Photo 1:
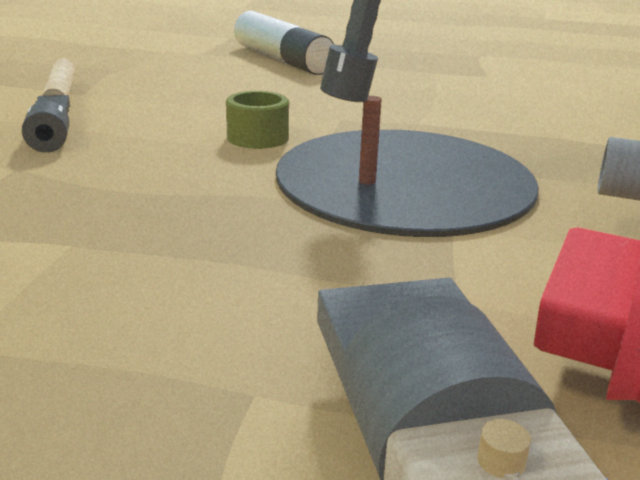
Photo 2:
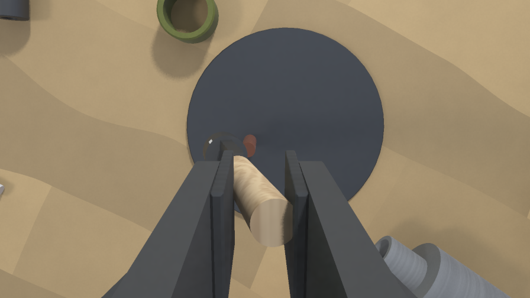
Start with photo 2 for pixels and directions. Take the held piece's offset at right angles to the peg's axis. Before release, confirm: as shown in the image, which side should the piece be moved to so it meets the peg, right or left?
Right
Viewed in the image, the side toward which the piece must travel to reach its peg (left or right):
Right
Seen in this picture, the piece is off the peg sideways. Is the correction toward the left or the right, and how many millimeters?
Toward the right, 9 mm
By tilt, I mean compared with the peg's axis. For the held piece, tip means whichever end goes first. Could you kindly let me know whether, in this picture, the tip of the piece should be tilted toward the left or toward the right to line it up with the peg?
The tip should be tilted toward the right.
